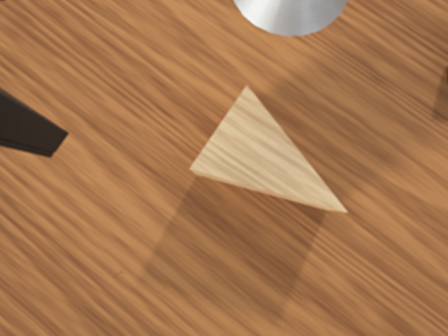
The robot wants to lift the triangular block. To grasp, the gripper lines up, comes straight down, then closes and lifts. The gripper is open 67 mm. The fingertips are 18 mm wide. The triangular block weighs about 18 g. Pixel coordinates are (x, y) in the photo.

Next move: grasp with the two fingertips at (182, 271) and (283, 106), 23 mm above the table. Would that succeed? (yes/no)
yes
